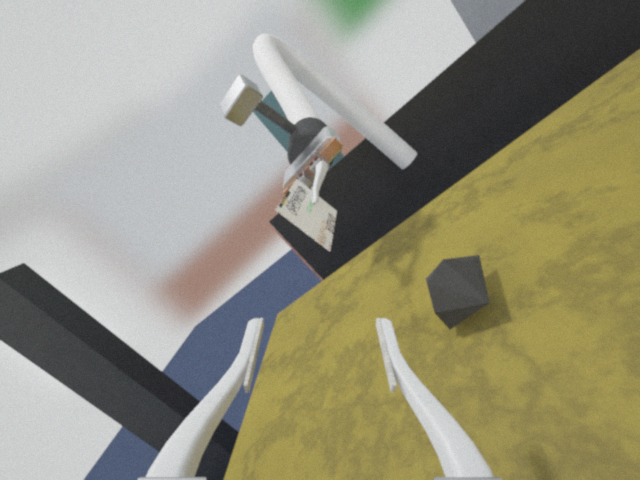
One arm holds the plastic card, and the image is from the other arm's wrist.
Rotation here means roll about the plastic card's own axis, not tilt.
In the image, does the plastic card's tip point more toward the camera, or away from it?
Toward
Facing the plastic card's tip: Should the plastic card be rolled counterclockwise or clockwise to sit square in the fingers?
Clockwise
